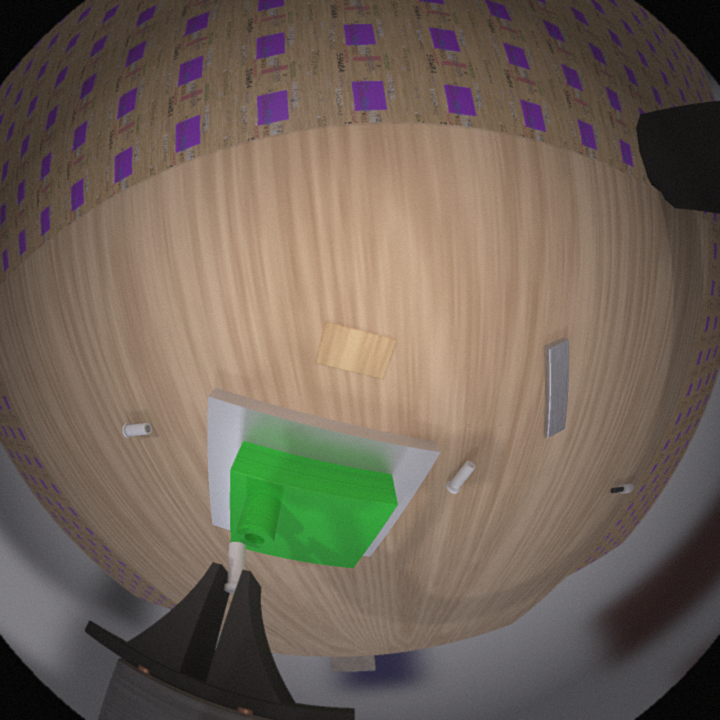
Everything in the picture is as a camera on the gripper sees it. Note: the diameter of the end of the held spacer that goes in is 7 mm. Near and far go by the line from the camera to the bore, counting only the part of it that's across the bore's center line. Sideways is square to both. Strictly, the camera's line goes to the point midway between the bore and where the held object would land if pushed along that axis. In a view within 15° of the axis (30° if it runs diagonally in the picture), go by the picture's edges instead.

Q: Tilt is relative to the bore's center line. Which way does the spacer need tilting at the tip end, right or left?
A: Right
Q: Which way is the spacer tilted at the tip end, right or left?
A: Left
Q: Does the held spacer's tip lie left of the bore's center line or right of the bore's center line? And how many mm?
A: left, 6.3 mm
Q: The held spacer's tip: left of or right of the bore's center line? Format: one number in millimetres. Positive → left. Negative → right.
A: 6.3
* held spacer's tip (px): [237, 545]
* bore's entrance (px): [254, 538]
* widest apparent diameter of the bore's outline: 21 px
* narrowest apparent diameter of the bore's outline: 9 px
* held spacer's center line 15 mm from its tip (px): [236, 577]
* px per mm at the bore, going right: 2.3
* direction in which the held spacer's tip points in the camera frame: [-0.21, -0.47, 0.86]
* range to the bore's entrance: 13.1 cm
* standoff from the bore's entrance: 4.9 mm
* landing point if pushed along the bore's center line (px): [239, 536]
